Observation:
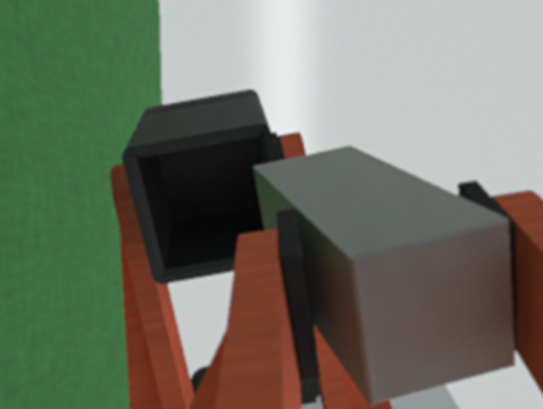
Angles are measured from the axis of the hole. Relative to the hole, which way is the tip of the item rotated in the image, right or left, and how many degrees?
Left, 8 degrees
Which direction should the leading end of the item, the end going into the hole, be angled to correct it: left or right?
right
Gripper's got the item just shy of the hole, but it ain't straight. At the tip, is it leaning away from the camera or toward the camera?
Away
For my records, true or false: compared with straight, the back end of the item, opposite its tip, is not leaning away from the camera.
True
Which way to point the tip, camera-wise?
Toward the camera.
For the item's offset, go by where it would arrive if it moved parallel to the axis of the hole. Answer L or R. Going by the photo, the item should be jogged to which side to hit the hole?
L
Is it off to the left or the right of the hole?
right
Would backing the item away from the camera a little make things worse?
No
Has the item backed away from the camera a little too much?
No
